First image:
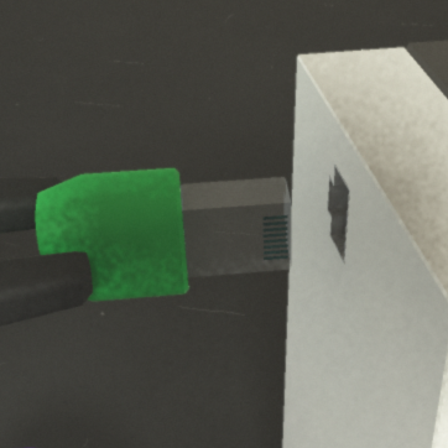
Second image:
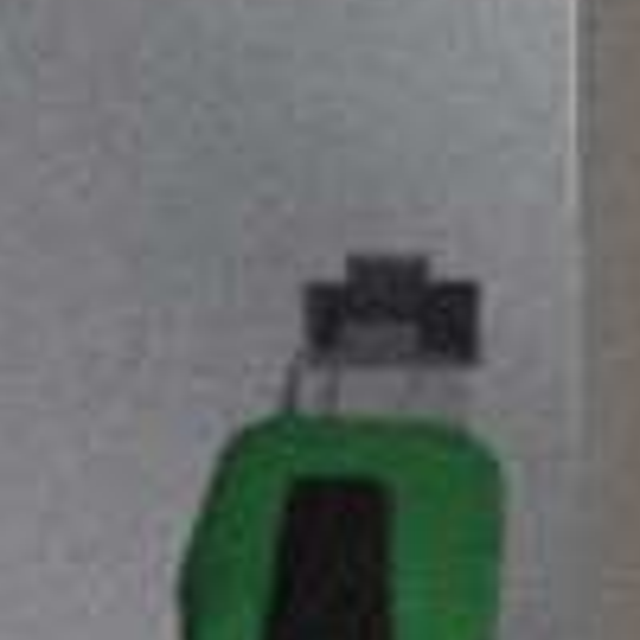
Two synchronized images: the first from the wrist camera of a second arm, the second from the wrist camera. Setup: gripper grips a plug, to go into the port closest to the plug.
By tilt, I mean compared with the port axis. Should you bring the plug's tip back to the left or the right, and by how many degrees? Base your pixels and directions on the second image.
The left, 3°

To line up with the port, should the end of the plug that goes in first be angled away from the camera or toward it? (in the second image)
toward

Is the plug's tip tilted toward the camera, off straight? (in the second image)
No.

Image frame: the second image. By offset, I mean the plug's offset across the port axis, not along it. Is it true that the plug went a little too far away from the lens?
Yes
